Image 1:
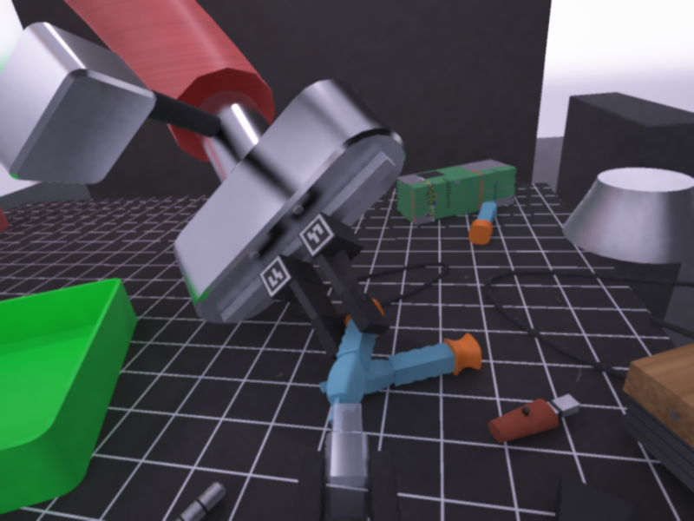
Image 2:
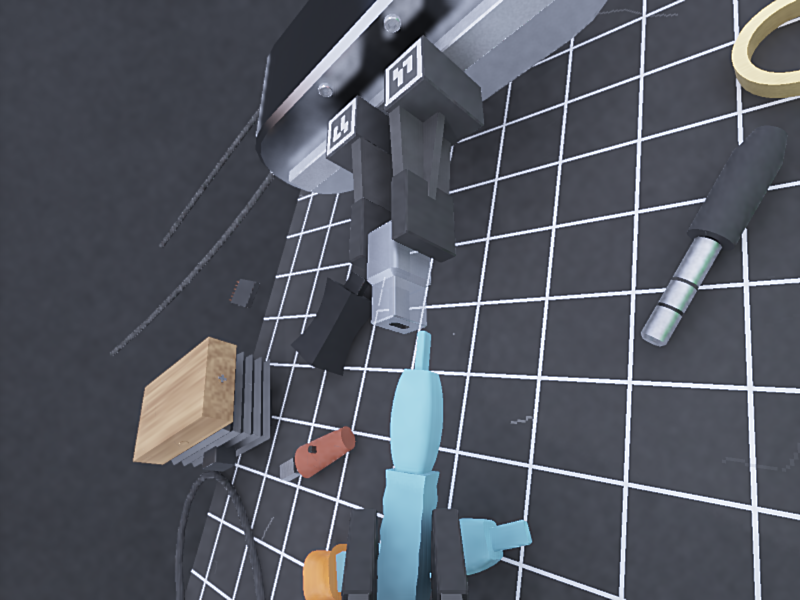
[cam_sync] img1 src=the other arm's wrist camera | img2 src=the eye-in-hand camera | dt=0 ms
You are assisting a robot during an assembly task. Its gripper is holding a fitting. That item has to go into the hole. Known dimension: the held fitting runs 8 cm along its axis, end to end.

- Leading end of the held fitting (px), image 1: (334, 425)
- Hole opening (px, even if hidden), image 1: (346, 417)
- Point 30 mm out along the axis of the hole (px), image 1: (346, 360)
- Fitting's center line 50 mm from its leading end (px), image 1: (357, 345)
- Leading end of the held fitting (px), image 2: (424, 332)
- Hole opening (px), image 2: (399, 325)
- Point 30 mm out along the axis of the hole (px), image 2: (399, 438)
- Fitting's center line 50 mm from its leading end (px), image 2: (408, 529)
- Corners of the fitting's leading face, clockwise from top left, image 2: (417, 330), (425, 331), (431, 334), (424, 334)
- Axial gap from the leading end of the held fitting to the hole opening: 1.8 mm
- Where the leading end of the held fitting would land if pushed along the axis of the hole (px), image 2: (424, 326)
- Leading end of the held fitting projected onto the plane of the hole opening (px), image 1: (334, 429)
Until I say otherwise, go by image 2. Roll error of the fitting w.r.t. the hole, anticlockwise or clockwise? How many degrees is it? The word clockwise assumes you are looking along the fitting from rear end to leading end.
Clockwise, 25 degrees
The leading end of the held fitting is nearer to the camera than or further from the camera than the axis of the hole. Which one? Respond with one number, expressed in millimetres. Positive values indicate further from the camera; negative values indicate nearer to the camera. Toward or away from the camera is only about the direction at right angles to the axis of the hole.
0.8
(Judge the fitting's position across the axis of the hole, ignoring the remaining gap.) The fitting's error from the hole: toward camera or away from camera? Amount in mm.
Away from camera, 0.8 mm.
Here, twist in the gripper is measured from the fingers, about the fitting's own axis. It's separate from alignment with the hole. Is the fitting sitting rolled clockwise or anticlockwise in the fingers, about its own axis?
Anticlockwise
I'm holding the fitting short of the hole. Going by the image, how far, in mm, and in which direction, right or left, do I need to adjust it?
6.9 mm, left
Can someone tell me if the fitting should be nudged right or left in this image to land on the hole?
It should be nudged left.
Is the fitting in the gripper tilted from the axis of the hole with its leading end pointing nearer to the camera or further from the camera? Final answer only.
Nearer
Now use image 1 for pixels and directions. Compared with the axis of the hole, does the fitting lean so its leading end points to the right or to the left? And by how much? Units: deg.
Left, 11 degrees
